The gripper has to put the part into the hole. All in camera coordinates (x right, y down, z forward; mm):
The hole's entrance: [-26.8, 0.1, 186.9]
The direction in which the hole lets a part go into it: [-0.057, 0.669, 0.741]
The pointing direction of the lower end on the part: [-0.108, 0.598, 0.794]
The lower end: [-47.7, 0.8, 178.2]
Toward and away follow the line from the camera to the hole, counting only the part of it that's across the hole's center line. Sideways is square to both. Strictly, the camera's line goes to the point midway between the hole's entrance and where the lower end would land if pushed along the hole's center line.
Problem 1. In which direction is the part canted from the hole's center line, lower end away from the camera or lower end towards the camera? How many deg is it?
away, 6°
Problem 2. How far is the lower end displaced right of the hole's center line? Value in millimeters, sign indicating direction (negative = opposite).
-22.0
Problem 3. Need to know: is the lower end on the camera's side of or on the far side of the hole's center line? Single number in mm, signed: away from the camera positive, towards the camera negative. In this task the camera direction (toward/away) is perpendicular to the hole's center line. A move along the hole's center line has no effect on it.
-1.2
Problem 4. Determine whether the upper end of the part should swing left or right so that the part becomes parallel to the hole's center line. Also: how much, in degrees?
left, 2°
